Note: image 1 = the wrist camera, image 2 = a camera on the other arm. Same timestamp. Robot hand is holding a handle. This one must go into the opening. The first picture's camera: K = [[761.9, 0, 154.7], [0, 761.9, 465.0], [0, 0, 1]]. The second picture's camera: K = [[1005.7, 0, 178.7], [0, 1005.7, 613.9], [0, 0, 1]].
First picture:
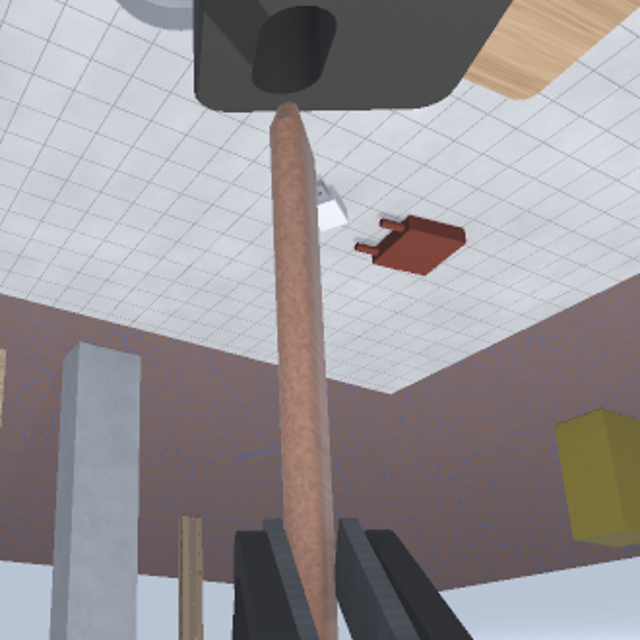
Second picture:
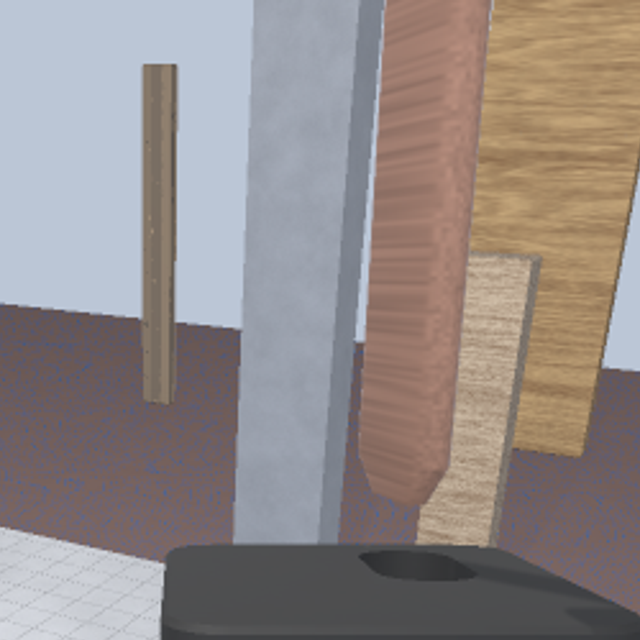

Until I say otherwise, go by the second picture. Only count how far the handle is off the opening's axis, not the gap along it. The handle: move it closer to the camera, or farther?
Closer

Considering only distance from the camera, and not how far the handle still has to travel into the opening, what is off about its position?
It is too far from the camera

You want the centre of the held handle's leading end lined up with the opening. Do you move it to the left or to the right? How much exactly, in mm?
right, 2 mm

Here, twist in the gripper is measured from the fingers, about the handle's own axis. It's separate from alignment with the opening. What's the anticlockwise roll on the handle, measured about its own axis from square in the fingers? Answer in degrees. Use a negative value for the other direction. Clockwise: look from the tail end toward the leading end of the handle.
21

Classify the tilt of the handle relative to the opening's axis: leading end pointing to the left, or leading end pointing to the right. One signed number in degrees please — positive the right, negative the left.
-2

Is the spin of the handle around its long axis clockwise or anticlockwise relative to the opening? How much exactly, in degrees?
anticlockwise, 21°

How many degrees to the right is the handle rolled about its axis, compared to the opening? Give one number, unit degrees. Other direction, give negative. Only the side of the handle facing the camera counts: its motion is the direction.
21

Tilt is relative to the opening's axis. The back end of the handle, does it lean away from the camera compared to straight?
No

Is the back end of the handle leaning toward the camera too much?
Yes
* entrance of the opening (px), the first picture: [291, 53]
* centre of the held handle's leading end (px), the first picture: [292, 120]
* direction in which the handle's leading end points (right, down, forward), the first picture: [0.00, -0.98, 0.20]
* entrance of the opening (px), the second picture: [414, 564]
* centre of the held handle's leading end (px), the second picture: [398, 497]
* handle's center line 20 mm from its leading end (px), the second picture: [414, 291]
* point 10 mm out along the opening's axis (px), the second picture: [420, 461]
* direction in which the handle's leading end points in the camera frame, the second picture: [0.00, 0.95, 0.32]
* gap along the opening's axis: 6 mm
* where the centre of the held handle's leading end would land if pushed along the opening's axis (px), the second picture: [396, 556]
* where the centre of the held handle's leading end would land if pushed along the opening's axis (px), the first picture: [290, 77]
